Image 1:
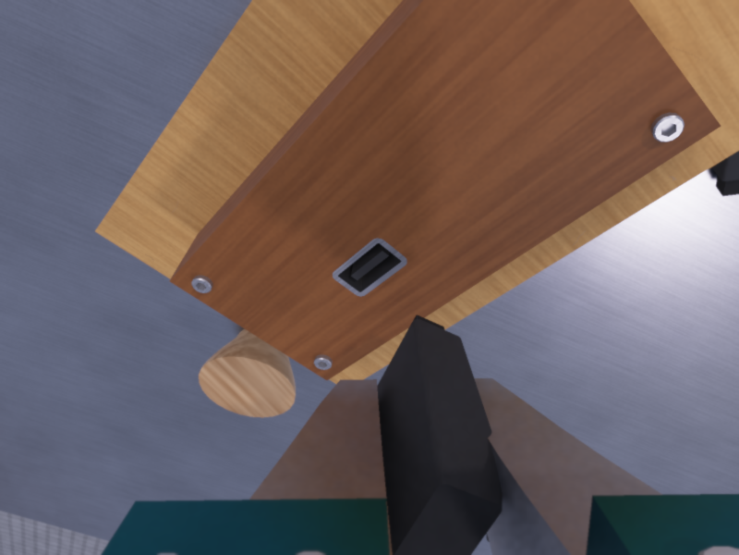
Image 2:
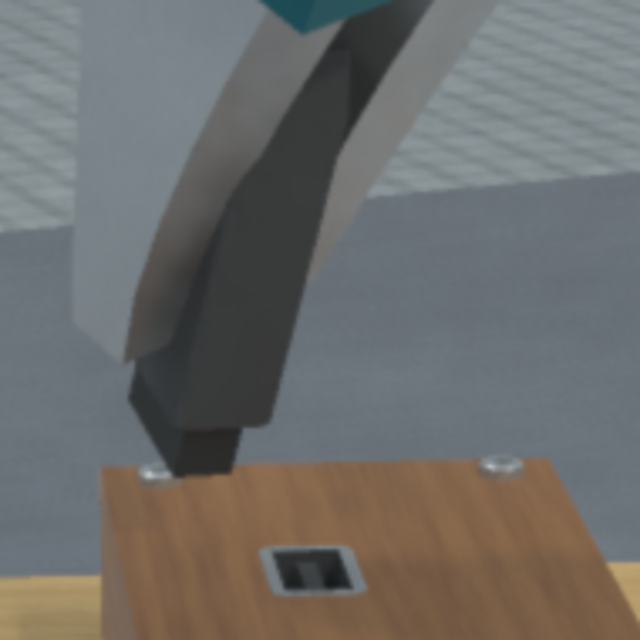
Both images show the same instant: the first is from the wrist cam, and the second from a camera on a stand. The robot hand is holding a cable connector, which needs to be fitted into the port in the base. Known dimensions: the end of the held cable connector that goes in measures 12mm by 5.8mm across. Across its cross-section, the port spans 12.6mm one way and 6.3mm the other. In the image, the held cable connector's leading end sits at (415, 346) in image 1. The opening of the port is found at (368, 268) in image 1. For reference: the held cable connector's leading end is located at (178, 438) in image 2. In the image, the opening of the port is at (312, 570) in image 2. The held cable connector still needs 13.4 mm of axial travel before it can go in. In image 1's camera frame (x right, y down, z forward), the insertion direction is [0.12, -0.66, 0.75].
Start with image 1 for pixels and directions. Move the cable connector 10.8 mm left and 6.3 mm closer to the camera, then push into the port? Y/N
No. Tilt the cable connector's rear end 4° left and 22° farther from the camera, pivoting on its tip. Turn it 18° clockwise, as seen from its rear end. Then make that move, and slide it straight in.
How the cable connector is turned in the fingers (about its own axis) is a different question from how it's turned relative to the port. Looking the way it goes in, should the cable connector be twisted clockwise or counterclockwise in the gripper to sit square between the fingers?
It should be twisted counterclockwise in the gripper.
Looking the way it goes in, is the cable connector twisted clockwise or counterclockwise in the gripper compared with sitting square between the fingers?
It's twisted clockwise in the gripper.
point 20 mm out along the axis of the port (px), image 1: (355, 343)
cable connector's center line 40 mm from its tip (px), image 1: (439, 505)
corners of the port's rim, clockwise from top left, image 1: (337, 275), (378, 242), (402, 261), (360, 292)
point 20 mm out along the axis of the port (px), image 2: (314, 358)
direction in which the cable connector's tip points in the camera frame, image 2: [-0.19, 0.77, 0.61]
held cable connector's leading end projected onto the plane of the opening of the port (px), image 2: (179, 579)
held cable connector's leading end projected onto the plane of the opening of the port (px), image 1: (418, 297)
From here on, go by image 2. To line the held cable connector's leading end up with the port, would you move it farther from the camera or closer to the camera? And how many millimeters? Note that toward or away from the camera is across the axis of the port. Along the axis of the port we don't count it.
farther, 3.0 mm
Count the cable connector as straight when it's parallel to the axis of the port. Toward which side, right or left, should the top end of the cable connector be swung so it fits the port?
left
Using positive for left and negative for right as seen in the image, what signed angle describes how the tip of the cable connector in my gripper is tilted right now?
11°
